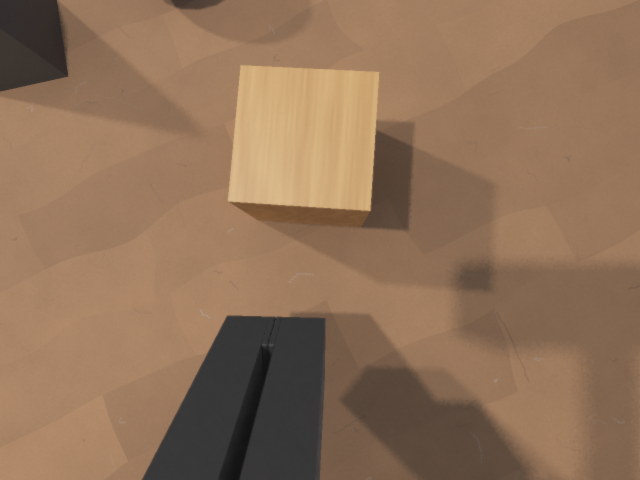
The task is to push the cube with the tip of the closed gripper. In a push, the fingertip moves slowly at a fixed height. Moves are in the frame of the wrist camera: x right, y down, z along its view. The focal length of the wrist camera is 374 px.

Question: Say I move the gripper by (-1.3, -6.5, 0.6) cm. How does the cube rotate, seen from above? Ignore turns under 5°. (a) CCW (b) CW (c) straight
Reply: b

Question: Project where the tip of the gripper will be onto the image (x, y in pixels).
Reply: (239, 136)

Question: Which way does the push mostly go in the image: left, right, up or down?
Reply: up
